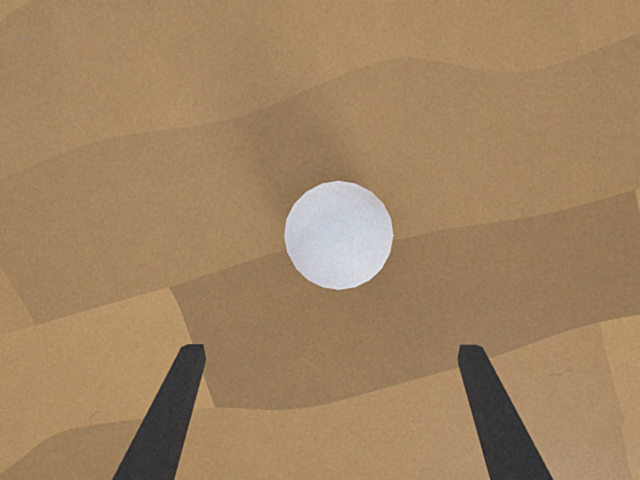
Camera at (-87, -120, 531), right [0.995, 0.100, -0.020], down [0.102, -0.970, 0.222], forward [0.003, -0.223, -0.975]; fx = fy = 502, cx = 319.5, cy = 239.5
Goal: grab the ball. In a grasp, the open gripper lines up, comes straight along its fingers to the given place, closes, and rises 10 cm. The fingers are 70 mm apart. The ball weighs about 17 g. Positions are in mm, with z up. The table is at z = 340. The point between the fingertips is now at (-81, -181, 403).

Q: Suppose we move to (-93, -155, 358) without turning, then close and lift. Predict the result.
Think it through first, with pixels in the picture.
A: Open fingertips: (205, 224) and (404, 223)
Their height above the table: 18 mm
Way in: clear.
The fingers overlap it by 21 mm from their tips.
Width at the pads: 37 mm
Once gripped, the pads press on it about 5° from head-on.
Weight: about 17 g
Center of mass: (338, 235)
The pads can hold that.
Answer: It's held firmly, and lifts cleanly.

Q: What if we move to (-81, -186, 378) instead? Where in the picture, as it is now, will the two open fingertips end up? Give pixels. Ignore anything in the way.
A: (223, 332) and (437, 332)

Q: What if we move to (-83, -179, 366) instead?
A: (224, 300) and (425, 300)
